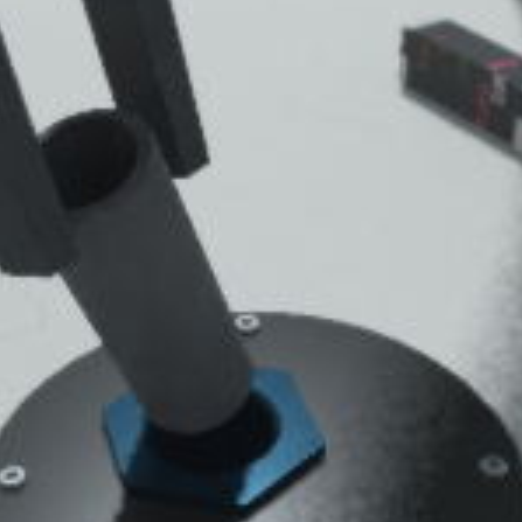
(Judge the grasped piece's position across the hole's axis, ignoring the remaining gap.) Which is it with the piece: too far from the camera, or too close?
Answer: Too far from the camera, 2 mm.
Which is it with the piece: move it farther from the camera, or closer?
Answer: Move it closer to the camera, 2 mm.
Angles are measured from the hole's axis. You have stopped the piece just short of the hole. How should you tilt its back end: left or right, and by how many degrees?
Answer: Right, 13.8°
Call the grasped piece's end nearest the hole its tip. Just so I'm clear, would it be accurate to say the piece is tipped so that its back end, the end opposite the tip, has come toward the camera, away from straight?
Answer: Yes
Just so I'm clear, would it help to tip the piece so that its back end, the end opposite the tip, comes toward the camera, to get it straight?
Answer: No
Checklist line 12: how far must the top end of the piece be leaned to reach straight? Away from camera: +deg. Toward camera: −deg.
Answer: 18.5°
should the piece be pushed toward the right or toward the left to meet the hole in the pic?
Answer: toward the right
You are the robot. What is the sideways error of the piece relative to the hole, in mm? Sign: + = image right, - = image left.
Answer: -3 mm
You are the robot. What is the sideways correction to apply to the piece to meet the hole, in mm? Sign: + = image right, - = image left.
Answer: +3 mm
